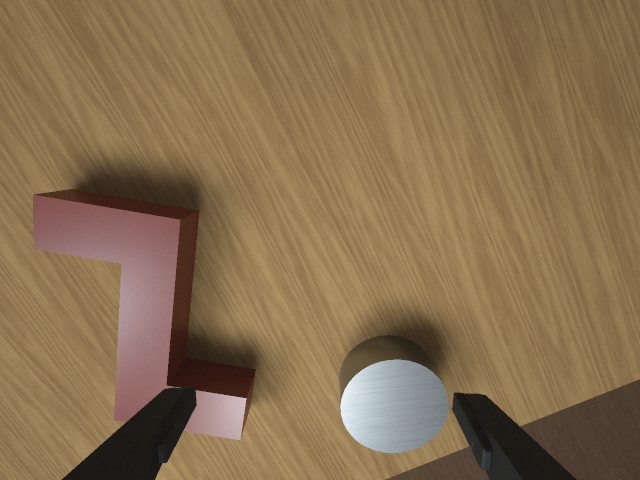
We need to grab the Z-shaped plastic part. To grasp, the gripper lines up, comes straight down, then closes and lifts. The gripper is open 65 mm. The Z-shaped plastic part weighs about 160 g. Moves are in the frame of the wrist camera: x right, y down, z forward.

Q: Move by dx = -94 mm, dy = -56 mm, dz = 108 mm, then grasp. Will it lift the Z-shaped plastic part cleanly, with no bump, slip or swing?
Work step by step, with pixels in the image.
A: Open fingertips: [91, 210] and [209, 211]
Their height above the table: 13 mm
Way in: a finger hits the Z-shaped plastic part at [68, 211].
Answer: No
